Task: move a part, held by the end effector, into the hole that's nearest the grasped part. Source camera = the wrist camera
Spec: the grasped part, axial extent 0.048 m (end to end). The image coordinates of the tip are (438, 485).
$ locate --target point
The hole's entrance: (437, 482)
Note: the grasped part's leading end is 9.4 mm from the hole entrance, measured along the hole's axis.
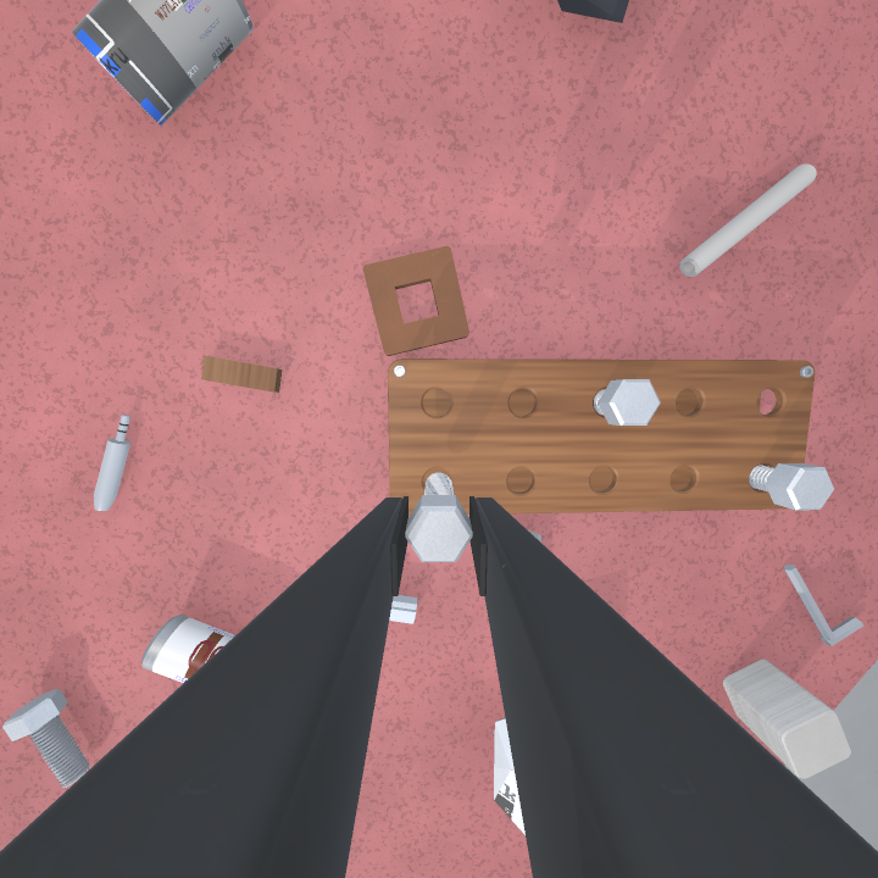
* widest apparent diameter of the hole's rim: 28 px
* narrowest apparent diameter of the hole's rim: 27 px
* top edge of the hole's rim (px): (437, 468)
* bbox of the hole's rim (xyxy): [423, 468, 451, 495]
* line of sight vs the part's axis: 19°
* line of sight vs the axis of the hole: 14°
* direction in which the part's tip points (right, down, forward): [0.00, -0.20, 0.98]
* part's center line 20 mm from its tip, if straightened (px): (441, 497)
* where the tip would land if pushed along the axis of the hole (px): (437, 480)
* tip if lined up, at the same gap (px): (438, 487)
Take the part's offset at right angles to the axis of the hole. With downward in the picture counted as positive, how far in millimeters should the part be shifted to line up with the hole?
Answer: +1.0 mm
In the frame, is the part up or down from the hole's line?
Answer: It's up from the line in the frame.
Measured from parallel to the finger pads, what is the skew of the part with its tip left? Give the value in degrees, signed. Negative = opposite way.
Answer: 0
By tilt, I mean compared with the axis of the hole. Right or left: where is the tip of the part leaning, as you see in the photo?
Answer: right
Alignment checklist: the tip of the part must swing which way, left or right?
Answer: left
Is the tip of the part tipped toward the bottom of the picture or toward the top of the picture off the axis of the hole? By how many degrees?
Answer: up, 5°
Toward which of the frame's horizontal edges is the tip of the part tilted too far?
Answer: Toward the top edge
